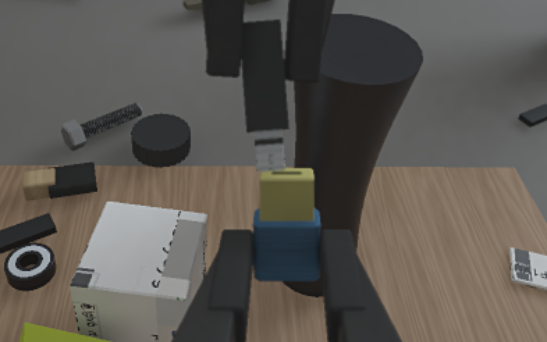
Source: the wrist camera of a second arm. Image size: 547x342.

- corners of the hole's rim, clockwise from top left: [271, 171], [302, 171], [302, 174], [271, 174]
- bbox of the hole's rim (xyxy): [271, 171, 302, 174]
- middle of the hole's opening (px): [286, 173]
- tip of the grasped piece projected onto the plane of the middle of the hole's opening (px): [271, 172]
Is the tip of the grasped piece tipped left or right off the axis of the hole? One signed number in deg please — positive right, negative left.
4
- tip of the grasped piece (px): [271, 170]
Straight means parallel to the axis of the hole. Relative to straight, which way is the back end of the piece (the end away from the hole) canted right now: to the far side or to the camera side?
Far side
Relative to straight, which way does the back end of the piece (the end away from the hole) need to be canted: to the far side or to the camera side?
Camera side
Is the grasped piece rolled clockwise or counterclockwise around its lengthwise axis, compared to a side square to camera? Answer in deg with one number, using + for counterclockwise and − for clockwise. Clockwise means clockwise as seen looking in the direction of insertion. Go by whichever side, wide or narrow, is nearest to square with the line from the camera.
-2
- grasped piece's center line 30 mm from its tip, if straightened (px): [270, 32]
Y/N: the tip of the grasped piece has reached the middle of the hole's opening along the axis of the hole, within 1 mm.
yes
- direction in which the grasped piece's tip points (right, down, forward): [0.08, 0.99, -0.07]
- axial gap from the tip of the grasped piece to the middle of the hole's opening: 0 mm
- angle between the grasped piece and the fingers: 13 degrees
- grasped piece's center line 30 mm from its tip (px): [260, 34]
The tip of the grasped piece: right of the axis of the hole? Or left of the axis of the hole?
left
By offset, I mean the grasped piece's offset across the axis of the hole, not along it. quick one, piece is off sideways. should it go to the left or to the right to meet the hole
to the right
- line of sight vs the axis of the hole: 69 degrees
